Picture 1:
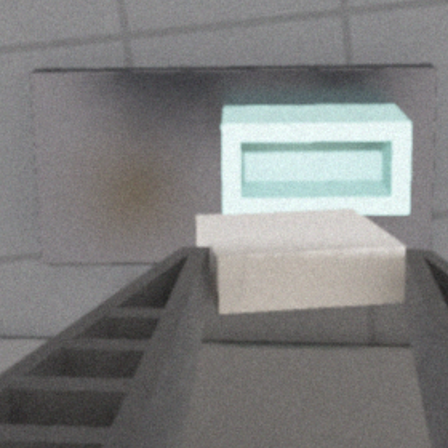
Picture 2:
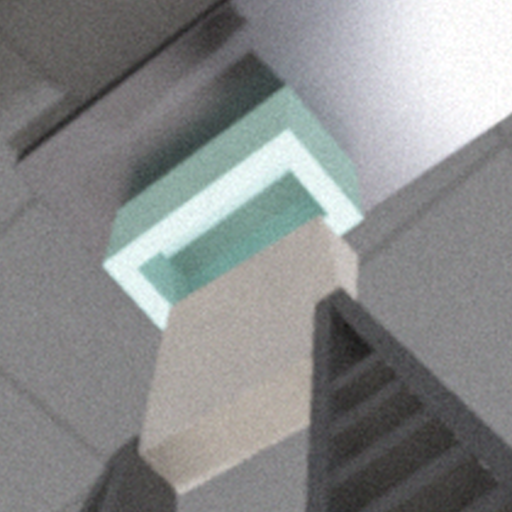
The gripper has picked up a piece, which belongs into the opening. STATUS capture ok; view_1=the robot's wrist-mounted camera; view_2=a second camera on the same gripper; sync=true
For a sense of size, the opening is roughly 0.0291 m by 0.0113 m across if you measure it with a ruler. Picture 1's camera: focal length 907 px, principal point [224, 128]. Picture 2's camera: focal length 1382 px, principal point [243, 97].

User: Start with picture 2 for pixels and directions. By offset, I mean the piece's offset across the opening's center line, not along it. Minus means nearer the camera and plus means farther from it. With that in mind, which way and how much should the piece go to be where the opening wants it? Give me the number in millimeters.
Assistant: +8.6 mm
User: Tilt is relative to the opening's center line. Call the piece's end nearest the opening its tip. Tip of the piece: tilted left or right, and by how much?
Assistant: Right by 3°
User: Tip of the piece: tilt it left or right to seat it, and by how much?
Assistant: Left by 3°
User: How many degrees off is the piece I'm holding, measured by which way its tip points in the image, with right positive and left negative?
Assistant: 3°
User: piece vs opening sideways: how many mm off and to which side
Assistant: 4.4 mm, right
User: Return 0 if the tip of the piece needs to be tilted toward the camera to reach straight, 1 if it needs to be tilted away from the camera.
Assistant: 1
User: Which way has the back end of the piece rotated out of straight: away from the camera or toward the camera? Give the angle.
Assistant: Away from the camera, 10°
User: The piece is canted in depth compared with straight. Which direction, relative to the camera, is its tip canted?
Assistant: Toward the camera
